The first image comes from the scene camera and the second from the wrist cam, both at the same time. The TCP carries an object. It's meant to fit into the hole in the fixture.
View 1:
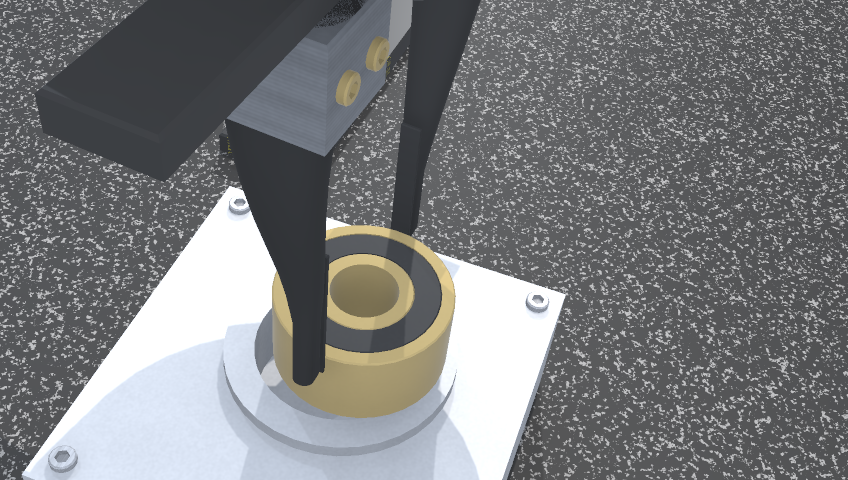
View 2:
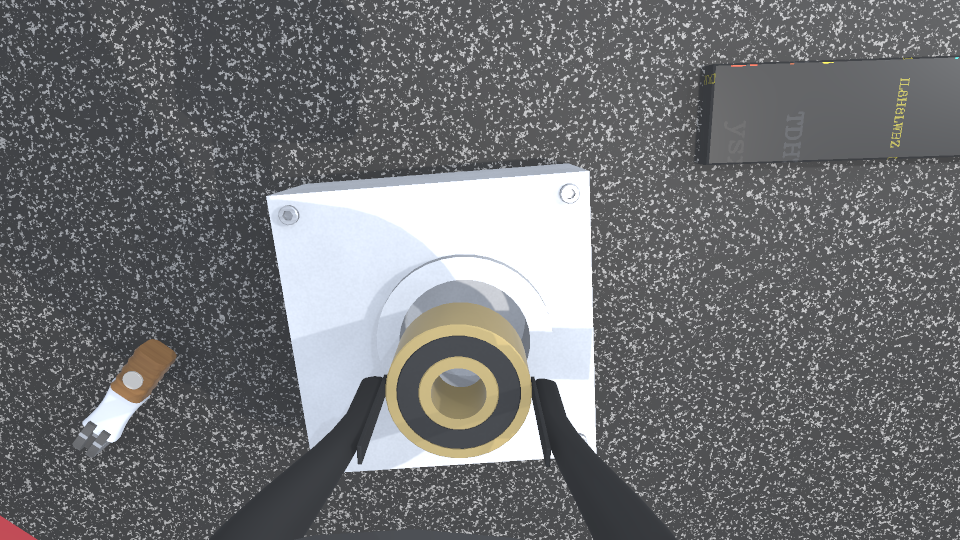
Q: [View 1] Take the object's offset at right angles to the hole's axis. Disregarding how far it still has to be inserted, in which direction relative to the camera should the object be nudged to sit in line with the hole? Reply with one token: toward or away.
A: away
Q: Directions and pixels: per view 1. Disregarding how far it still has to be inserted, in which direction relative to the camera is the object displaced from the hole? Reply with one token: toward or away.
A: toward
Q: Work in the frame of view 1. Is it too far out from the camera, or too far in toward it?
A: Too far in toward the camera, 2.8 mm.
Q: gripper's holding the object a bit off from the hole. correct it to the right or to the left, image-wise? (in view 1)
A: to the left
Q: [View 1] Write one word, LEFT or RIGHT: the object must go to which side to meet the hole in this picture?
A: LEFT
